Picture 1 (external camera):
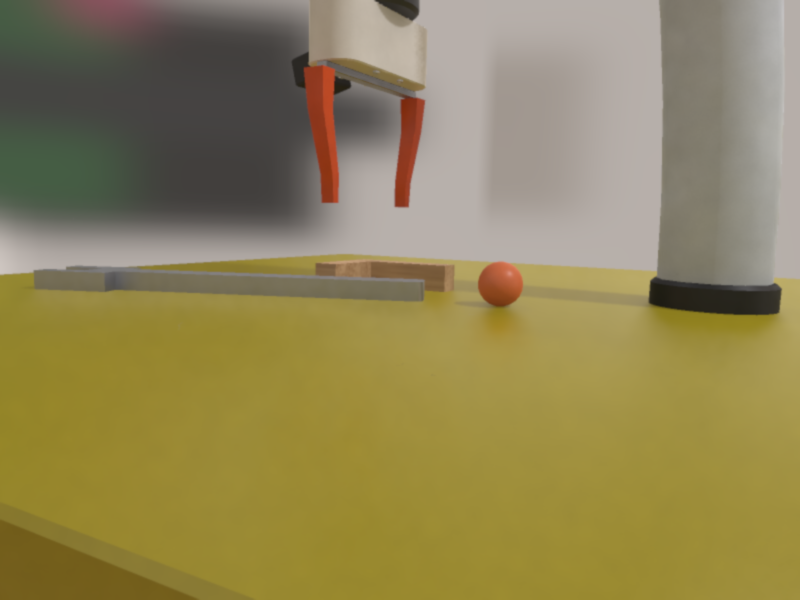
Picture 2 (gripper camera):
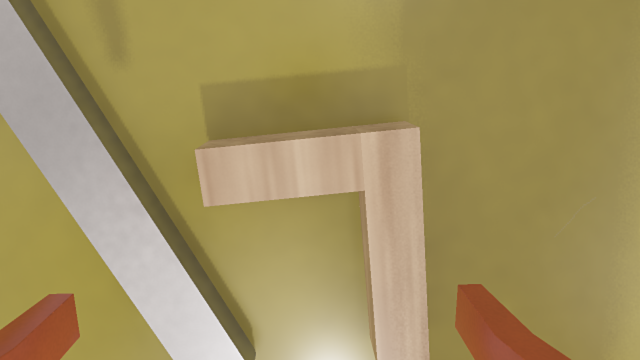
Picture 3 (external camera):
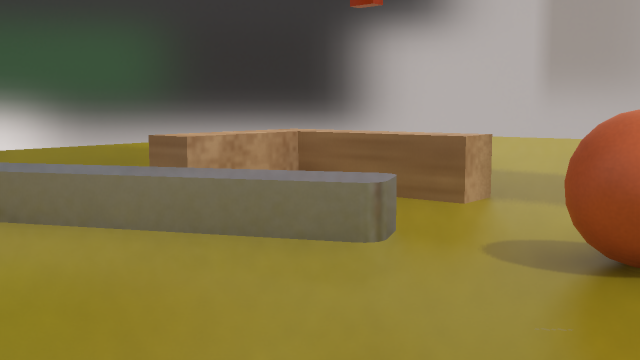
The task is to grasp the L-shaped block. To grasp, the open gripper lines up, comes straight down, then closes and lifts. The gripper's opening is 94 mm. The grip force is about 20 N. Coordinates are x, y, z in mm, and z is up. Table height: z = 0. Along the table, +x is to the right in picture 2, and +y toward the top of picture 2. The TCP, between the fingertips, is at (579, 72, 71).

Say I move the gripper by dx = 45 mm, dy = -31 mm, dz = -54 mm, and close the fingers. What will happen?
It's held firmly, and lifts cleanly.
